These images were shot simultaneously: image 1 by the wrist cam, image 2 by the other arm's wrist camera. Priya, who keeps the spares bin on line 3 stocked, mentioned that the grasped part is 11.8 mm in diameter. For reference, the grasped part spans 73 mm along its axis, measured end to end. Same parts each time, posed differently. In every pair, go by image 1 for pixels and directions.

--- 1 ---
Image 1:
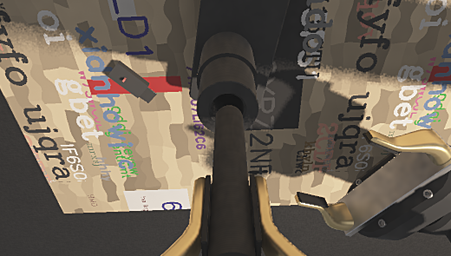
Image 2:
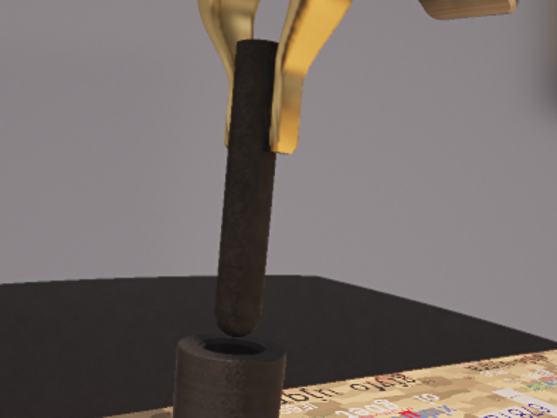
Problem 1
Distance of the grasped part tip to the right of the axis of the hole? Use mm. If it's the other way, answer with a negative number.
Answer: 0.6
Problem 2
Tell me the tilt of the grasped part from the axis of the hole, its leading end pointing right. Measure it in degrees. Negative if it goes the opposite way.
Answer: 0
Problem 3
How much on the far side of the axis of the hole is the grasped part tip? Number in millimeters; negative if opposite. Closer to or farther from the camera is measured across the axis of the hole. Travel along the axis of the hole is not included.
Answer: -0.3
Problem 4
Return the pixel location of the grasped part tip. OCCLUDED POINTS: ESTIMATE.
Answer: (229, 112)
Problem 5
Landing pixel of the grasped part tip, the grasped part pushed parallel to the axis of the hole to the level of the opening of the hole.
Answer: (228, 109)

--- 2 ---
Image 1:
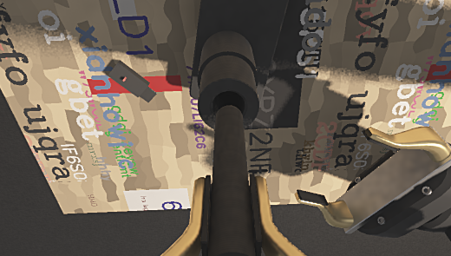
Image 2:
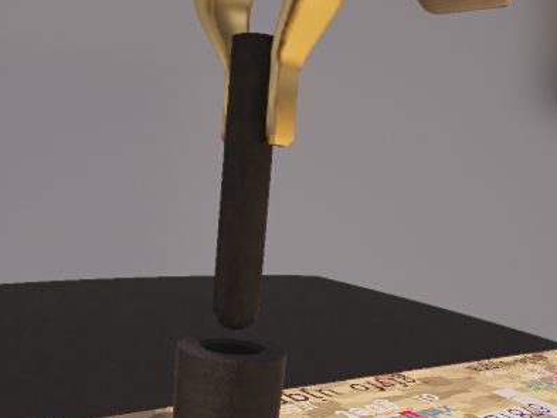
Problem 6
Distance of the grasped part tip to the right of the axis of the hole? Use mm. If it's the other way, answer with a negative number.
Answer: 0.2
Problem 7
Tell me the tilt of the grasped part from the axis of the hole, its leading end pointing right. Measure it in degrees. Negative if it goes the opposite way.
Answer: 0
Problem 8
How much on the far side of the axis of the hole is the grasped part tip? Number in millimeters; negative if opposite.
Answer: 0.1
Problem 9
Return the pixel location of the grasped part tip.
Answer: (229, 112)
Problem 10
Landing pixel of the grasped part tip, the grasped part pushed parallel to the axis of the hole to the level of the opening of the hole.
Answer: (228, 107)

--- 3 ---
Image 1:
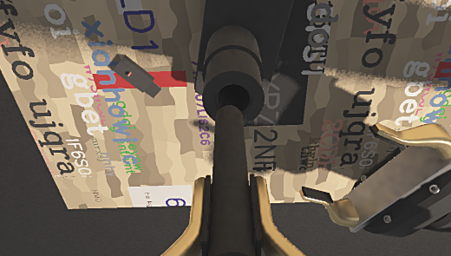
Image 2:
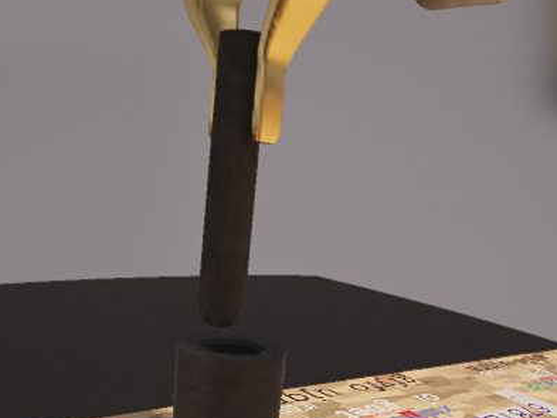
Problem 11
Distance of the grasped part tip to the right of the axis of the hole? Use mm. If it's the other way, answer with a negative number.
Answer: -1.9
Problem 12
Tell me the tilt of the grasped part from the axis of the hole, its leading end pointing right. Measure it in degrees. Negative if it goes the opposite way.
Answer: -1
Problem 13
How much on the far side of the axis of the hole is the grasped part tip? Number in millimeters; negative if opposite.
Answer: 3.2
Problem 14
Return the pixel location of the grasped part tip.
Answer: (229, 112)
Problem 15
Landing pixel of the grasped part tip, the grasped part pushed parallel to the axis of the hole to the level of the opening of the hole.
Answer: (229, 106)
